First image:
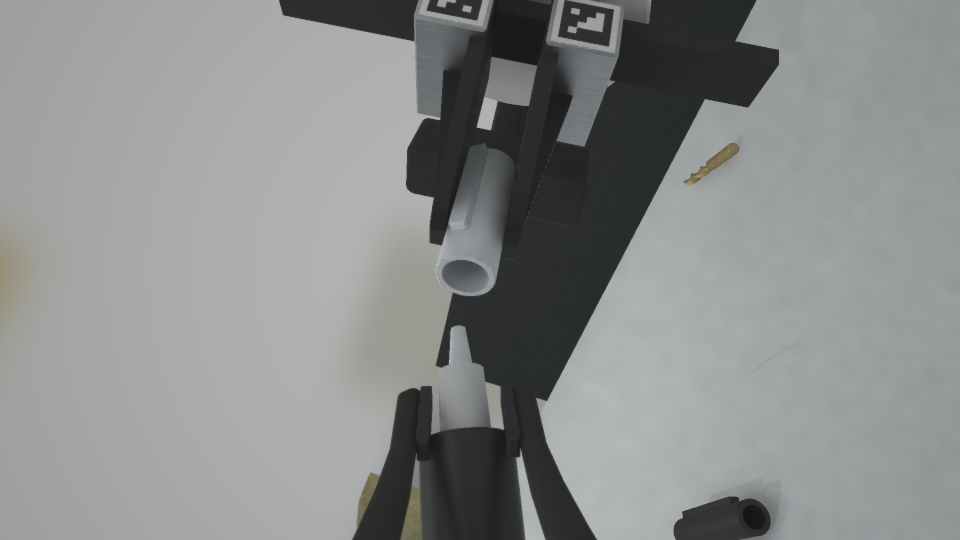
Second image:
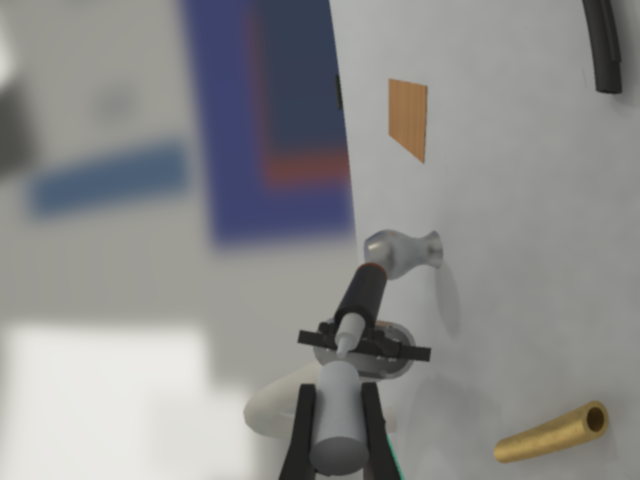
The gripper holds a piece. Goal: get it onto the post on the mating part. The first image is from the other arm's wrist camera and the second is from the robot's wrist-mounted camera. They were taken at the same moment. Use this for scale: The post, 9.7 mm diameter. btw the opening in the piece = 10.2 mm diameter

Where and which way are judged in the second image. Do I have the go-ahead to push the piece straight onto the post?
Not yet. Swing the piece's rear end 11° to the left and 17° away from the viewer, pivoting on its leading end. Move the piece 2.2 mm to the left and 1.0 mm away from the viewer. Then push it straight on.
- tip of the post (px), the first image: [458, 328]
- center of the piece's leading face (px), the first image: [465, 276]
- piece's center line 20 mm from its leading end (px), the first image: [480, 214]
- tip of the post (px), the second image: [340, 355]
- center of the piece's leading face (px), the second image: [338, 377]
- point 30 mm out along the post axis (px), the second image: [313, 417]
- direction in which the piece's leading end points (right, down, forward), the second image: [0.05, -0.08, 1.00]
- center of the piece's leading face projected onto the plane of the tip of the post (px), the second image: [346, 355]
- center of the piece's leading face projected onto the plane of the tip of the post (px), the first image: [469, 328]
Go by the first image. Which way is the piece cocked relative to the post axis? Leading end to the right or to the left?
left
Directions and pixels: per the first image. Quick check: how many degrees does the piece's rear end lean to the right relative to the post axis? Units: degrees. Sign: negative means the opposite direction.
14
